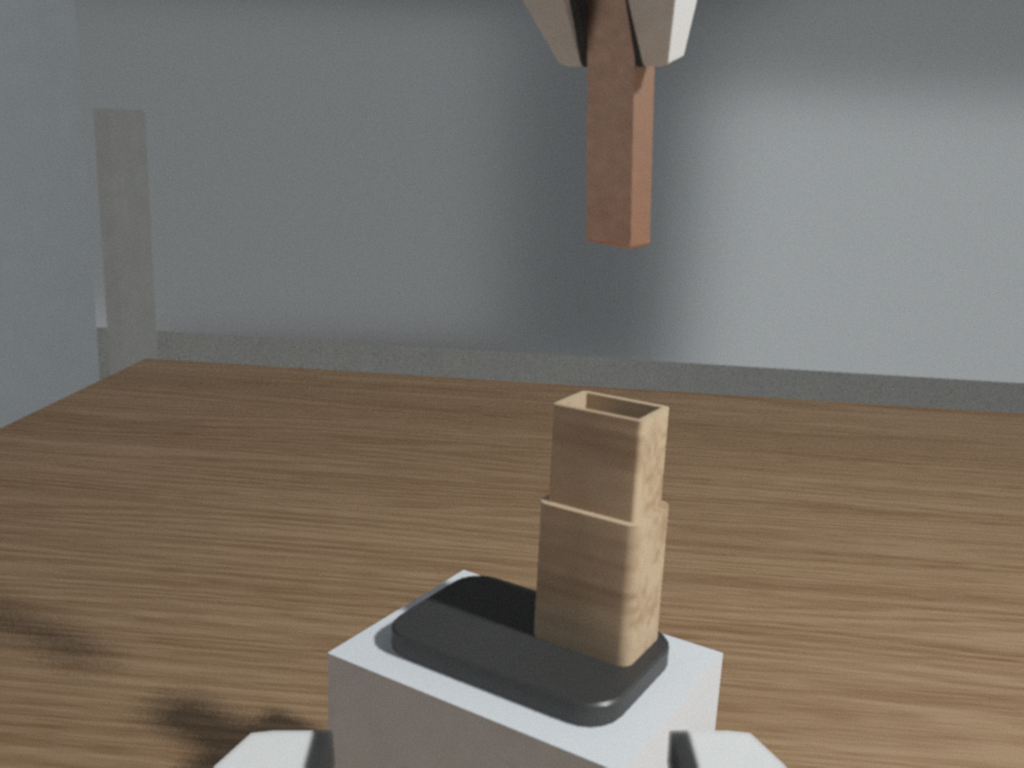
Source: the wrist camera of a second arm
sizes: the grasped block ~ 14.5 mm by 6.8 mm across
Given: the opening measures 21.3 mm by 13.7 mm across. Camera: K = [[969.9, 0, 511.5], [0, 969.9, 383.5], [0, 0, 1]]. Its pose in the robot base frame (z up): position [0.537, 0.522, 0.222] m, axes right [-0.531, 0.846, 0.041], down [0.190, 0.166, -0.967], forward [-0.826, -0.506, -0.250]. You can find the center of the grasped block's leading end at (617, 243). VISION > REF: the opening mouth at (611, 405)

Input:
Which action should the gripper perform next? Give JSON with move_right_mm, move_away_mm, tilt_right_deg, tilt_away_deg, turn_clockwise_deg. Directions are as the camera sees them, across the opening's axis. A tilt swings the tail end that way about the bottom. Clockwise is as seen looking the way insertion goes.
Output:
{"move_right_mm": 1.2, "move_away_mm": -3.4, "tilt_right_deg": 3, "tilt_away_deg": 5, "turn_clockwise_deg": -16}
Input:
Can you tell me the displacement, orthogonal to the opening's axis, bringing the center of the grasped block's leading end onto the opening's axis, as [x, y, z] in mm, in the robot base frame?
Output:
[2.5, 2.6, 0.0]
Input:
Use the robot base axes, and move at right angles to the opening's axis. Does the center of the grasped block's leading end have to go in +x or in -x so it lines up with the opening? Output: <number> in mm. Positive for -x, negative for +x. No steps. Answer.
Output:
-2.5
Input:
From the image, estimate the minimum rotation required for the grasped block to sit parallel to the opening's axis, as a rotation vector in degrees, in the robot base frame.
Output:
[0, -6, 0]
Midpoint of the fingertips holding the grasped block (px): (619, 63)
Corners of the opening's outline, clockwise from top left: (560, 403), (586, 392), (662, 407), (639, 419)
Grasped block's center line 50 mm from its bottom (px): (621, 23)
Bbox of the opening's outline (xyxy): [560, 392, 662, 419]
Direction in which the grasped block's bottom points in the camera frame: [0.02, 0.94, 0.33]
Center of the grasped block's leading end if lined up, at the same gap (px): (622, 245)
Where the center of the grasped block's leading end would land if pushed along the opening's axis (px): (606, 401)
